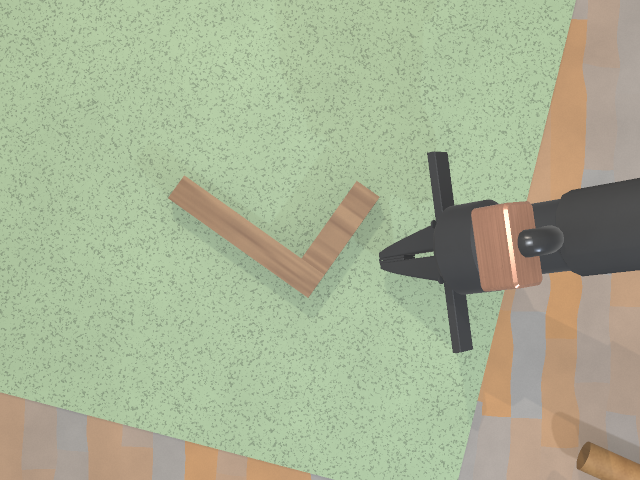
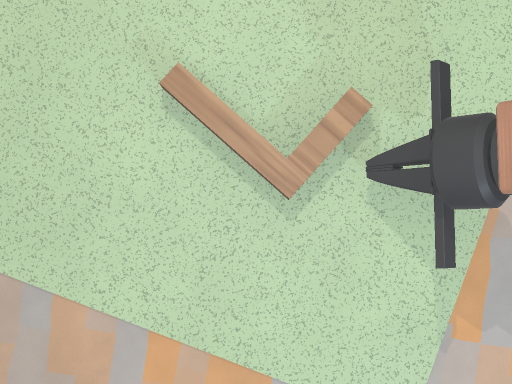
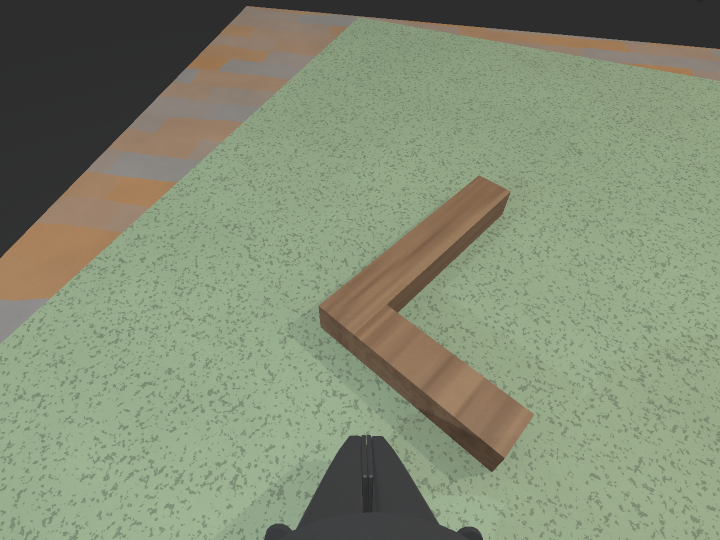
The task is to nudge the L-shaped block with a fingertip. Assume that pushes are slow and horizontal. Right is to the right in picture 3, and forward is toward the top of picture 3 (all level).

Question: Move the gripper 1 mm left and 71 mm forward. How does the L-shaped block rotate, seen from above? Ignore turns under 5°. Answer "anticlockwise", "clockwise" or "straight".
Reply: clockwise
